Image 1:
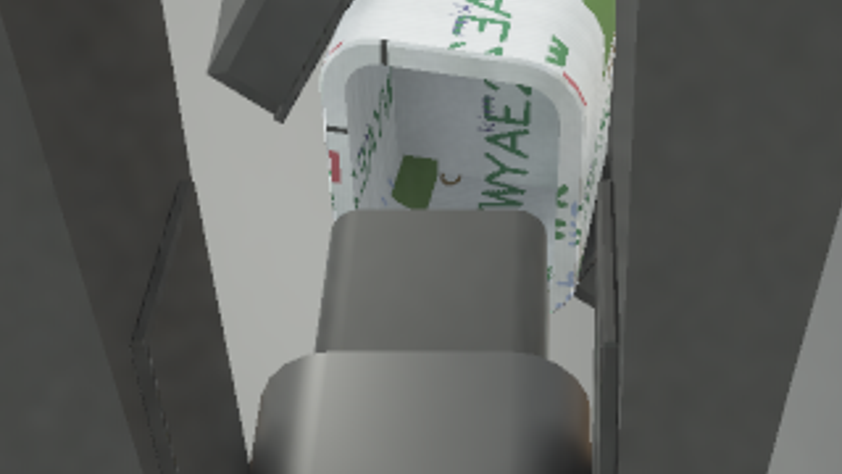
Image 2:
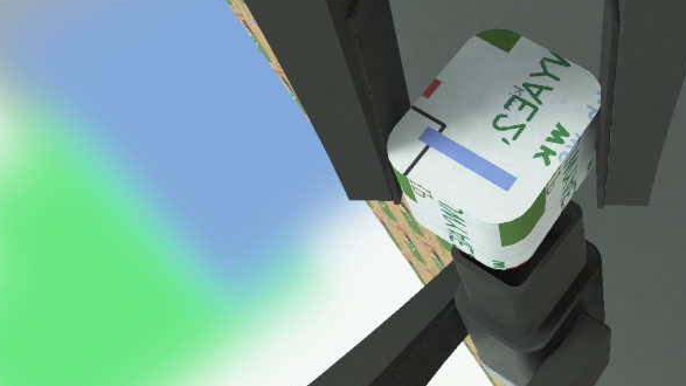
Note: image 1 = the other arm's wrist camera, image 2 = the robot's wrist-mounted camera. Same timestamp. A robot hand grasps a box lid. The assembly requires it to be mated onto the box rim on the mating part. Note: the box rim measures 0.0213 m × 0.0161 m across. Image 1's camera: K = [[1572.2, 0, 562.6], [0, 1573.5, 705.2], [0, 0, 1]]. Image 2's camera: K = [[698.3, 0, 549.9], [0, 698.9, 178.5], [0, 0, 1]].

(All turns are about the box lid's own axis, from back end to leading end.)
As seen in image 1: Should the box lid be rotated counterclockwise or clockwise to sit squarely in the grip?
Clockwise

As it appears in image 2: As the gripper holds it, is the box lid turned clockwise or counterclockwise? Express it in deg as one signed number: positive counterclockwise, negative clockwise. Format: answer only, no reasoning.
-31.0

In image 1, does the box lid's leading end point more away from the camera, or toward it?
Toward

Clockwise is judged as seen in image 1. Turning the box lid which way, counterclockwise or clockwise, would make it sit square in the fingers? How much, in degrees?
Clockwise, 31.0°
